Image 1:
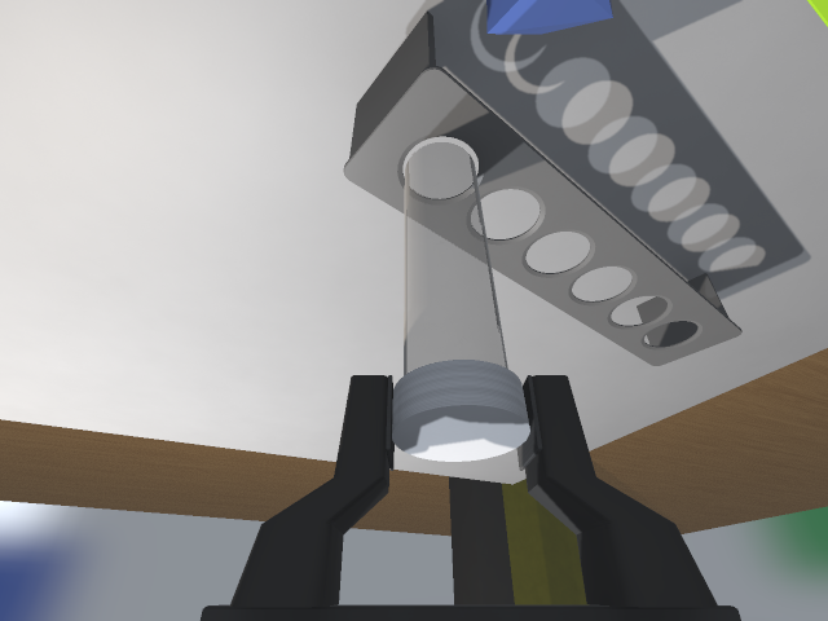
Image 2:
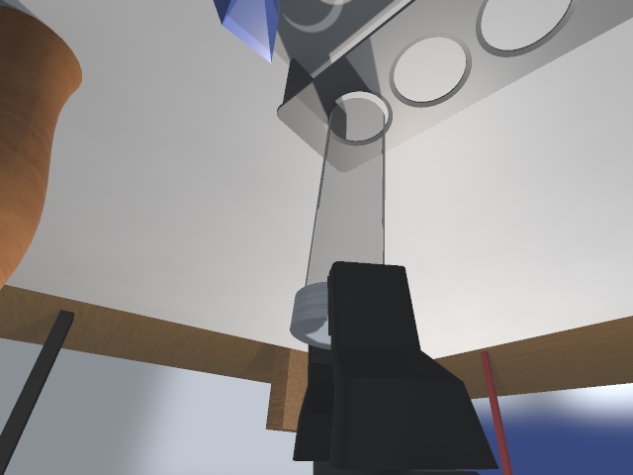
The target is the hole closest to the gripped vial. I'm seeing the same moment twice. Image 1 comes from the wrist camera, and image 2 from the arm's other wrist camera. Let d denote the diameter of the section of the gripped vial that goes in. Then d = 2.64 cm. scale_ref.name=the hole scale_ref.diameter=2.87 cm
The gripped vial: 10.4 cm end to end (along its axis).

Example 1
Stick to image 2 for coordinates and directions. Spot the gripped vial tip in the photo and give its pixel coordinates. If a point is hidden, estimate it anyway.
[357, 121]
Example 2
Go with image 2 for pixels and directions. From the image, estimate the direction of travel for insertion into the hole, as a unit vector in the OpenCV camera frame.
[0.06, -0.84, 0.54]
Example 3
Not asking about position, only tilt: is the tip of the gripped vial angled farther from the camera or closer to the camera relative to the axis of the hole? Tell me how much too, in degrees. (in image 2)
Farther, 1°
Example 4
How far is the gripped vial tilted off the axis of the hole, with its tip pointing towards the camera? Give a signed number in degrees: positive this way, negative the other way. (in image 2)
-1
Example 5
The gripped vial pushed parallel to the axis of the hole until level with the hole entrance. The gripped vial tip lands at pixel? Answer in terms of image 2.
[357, 120]
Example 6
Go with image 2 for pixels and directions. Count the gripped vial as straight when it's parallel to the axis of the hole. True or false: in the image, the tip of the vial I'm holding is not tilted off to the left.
True
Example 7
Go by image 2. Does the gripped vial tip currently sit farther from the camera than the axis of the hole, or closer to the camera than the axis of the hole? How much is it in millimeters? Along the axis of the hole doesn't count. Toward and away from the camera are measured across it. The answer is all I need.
Farther, 0.3 mm
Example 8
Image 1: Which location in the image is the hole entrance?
[440, 171]
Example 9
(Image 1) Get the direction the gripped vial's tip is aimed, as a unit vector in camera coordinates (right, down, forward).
[-0.01, -0.78, 0.63]
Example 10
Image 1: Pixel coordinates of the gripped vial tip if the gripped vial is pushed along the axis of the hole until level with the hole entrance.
[439, 171]
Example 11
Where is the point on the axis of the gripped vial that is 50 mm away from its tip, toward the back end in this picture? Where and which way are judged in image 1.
[447, 269]
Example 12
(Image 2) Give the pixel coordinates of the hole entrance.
[357, 119]
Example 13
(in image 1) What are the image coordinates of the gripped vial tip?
[439, 172]
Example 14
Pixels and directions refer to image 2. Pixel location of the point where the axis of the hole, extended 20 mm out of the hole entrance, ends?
[357, 149]
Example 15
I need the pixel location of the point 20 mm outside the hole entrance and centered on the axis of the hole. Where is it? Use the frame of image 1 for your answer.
[442, 208]
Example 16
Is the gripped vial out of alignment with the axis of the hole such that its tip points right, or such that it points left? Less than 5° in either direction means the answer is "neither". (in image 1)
neither
